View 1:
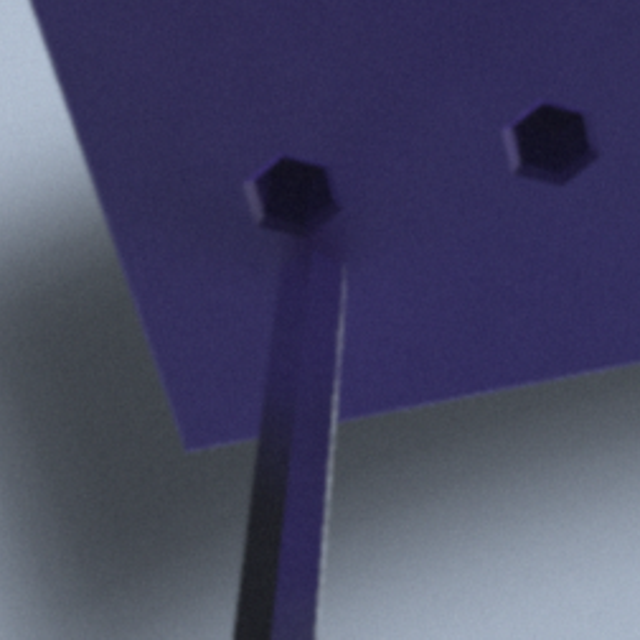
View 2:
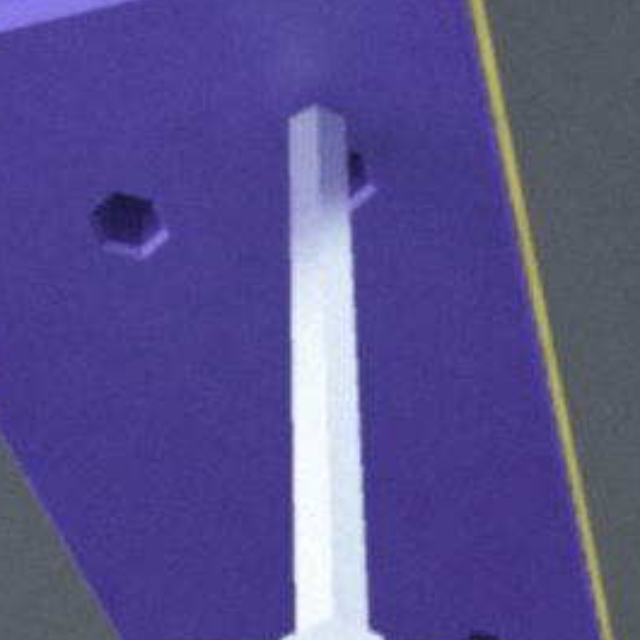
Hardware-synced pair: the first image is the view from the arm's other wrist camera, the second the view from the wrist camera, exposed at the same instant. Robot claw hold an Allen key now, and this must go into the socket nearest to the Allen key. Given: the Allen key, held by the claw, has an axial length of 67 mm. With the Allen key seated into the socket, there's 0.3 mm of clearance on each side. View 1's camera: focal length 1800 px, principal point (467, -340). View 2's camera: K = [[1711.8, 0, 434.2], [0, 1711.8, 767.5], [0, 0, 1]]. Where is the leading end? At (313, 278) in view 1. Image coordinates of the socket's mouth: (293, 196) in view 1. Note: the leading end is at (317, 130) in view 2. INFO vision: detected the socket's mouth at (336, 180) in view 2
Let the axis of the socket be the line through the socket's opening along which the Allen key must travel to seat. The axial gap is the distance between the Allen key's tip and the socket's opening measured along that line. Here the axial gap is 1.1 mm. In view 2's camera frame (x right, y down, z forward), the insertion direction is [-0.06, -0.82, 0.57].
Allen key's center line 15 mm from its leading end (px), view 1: (293, 468)
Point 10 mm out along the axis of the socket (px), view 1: (278, 309)
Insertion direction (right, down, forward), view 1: [-0.02, -0.32, 0.95]
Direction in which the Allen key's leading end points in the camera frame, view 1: [-0.01, -0.32, 0.95]
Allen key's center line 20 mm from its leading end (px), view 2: (323, 326)
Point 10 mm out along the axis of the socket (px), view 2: (339, 271)
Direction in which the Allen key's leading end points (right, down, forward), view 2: [-0.06, -0.82, 0.57]
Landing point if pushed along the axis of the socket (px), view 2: (317, 120)
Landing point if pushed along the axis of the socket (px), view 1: (314, 265)

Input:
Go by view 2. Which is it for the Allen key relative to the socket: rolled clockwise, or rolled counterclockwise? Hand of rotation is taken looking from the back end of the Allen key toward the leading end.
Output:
Clockwise

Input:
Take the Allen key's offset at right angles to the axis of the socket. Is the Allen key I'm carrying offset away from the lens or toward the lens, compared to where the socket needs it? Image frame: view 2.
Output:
It's offset toward the lens.

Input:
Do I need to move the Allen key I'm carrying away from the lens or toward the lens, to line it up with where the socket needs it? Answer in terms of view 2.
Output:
I need to move it away from the lens.

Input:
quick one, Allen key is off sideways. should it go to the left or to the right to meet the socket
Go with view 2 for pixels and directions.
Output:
to the right
